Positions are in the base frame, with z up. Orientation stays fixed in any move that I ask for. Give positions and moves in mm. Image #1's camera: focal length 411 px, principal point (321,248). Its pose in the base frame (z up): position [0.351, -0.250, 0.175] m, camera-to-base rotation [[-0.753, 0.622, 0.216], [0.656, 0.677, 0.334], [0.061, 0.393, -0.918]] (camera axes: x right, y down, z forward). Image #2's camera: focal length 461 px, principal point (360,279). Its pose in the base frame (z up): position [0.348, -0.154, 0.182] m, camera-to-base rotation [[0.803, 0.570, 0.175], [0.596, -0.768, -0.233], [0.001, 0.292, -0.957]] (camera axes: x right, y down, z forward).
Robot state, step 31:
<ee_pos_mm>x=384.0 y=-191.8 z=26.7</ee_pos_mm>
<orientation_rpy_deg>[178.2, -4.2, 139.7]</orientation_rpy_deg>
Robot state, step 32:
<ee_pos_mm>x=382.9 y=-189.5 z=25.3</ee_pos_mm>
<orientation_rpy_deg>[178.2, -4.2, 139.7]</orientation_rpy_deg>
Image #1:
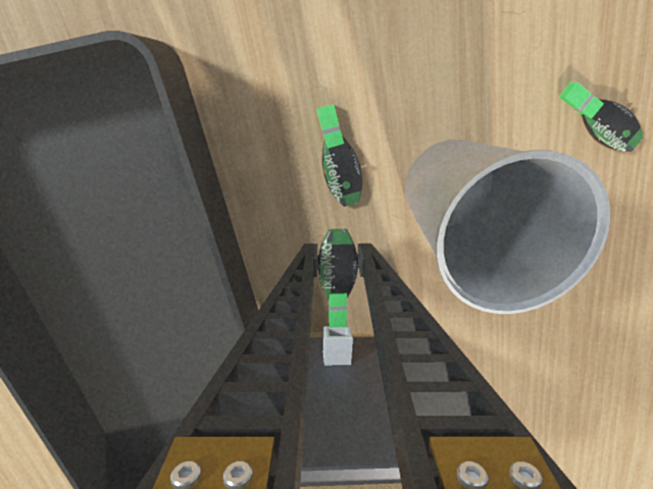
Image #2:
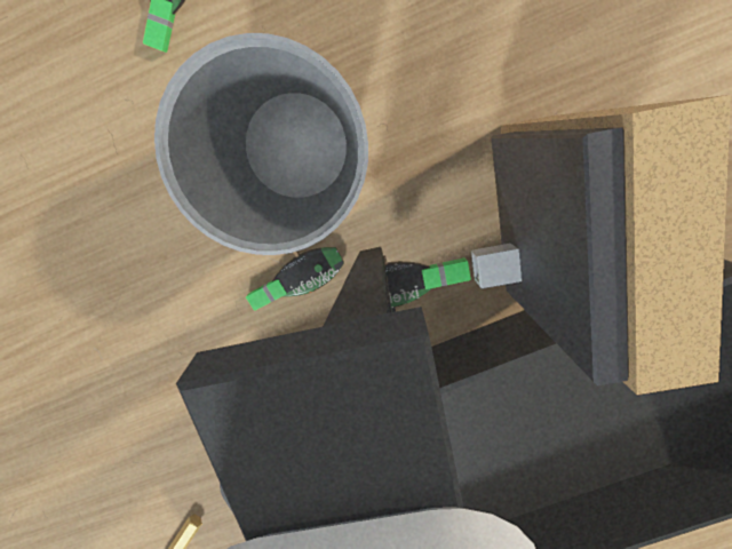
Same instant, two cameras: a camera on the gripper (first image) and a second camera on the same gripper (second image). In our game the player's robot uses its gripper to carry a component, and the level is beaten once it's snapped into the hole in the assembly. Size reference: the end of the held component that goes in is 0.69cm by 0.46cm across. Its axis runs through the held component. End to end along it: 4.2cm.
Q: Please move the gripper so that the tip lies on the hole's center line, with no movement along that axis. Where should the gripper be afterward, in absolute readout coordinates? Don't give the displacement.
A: x=382.9 y=-189.5 z=27.2
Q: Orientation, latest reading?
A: [178.2, -4.2, 139.7]
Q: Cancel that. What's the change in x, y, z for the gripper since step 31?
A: x=-1.1 y=2.3 z=-1.4
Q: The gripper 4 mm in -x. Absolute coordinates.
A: x=378.9 y=-189.5 z=25.3
